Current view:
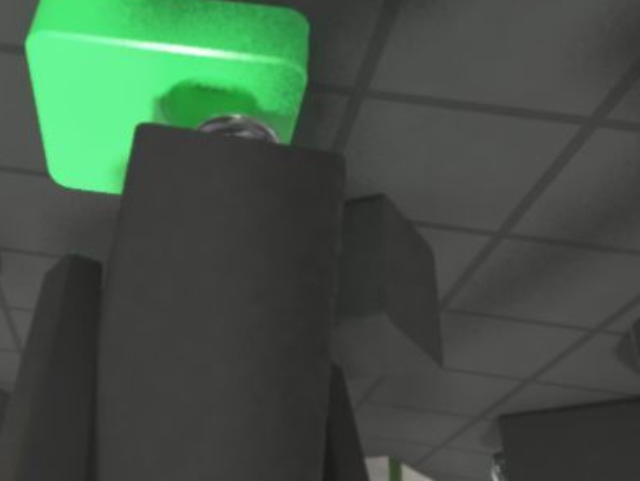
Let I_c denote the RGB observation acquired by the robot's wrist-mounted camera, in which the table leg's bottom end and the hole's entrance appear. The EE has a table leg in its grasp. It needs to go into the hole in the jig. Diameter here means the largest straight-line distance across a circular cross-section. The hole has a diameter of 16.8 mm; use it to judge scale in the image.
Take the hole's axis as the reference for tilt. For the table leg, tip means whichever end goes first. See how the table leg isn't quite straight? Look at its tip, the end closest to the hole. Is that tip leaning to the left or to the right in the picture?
Right
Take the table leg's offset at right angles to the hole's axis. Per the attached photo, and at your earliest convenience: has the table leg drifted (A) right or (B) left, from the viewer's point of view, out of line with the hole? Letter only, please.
A
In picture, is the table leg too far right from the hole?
Yes
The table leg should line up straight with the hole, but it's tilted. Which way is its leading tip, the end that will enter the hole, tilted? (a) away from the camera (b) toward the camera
b
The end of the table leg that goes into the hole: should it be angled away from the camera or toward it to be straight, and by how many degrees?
Away from the camera, 2°
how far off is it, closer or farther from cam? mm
farther, 1.7 mm
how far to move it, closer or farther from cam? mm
closer, 1.7 mm
